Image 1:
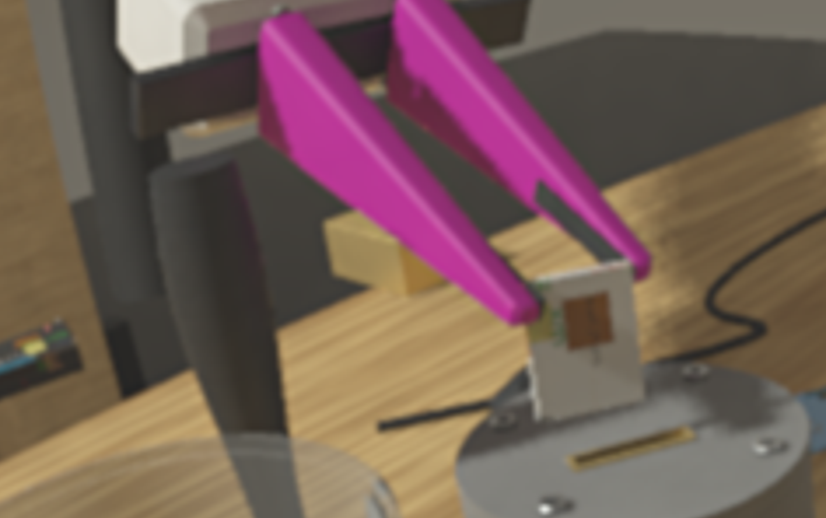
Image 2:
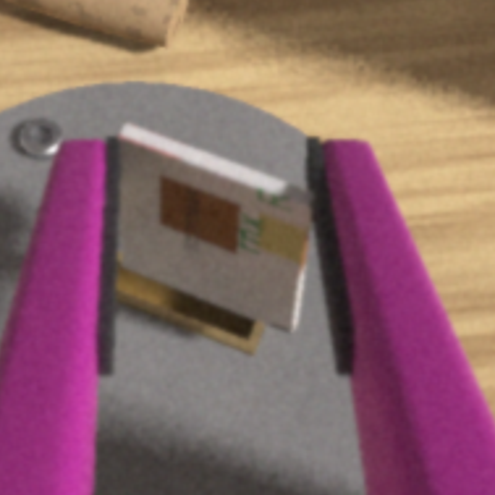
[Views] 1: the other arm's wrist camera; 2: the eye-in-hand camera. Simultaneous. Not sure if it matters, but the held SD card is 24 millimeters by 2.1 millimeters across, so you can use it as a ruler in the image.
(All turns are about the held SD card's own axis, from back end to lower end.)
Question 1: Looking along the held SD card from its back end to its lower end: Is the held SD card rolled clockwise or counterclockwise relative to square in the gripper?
clockwise

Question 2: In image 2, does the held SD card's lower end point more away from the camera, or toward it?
away

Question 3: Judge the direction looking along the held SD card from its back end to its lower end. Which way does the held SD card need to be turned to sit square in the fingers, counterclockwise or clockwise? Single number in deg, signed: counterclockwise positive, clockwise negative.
23
